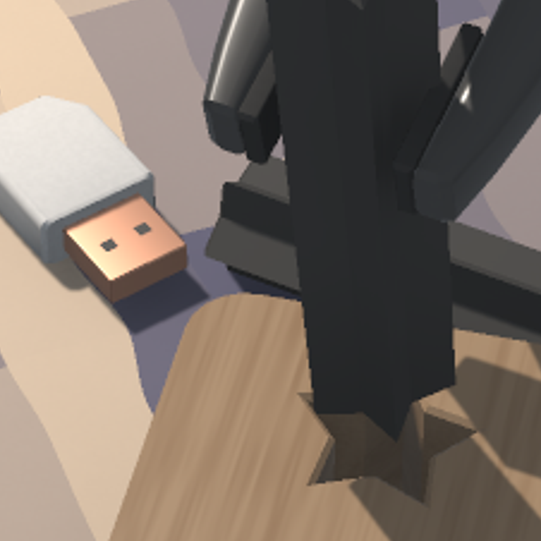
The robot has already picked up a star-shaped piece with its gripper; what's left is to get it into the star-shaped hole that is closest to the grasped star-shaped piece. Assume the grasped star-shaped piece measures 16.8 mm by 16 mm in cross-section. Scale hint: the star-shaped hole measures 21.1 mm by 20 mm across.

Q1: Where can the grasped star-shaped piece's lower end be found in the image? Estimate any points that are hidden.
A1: [380, 383]
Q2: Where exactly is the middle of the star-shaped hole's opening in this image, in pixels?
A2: [386, 433]
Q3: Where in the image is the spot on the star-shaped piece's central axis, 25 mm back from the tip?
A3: [370, 261]
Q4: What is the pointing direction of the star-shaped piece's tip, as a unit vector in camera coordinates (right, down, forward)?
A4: [-0.01, 0.55, 0.84]
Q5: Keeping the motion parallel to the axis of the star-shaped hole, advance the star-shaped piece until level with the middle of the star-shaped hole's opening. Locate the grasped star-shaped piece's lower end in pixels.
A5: [379, 426]
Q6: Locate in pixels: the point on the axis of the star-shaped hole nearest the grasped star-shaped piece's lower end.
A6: [387, 390]
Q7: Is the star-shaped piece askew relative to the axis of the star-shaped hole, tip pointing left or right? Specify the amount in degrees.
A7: 4° right
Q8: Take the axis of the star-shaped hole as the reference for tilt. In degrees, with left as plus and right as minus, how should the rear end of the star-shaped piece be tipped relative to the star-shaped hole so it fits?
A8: -4°
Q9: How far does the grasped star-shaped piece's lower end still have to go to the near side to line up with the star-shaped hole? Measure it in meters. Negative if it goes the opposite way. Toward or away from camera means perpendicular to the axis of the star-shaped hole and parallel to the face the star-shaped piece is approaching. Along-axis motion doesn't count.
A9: 0.0011
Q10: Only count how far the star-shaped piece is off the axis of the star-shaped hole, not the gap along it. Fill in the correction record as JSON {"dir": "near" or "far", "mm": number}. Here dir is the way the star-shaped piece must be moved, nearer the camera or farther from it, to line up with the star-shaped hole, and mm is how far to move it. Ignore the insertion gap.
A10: {"dir": "near", "mm": 1.1}
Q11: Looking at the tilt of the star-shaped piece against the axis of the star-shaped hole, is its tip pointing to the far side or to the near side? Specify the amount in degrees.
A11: 9° to the far side
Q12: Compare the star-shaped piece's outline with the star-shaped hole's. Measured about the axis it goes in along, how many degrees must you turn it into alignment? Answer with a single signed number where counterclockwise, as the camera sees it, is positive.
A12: +11 degrees
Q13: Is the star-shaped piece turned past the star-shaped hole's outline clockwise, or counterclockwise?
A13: clockwise
